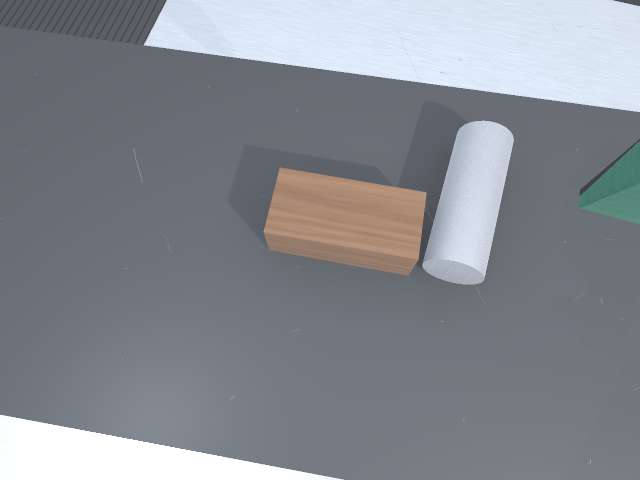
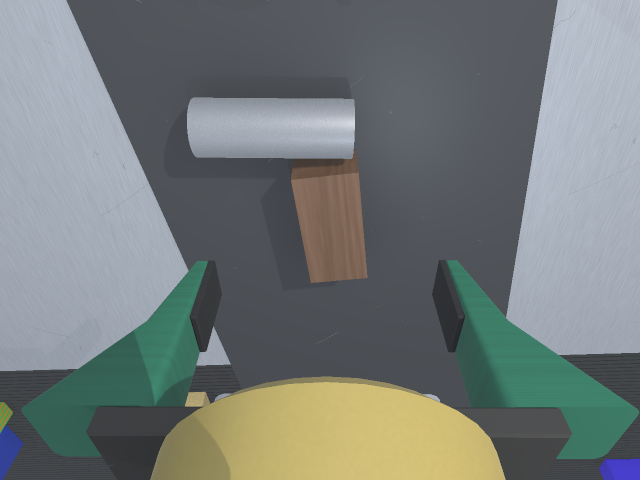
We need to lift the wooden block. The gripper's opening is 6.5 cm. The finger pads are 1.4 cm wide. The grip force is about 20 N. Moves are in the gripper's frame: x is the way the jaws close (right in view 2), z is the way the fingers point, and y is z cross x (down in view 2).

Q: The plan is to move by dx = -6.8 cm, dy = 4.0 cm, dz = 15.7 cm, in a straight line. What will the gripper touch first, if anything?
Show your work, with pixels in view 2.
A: Path of the gripper's tip: (326, 277) to (221, 161)
Height above the table: 14.2 cm to -1.4 cm
After 12.8 cm, a finger hits the wooden block at (296, 188).
Answer: The wooden block
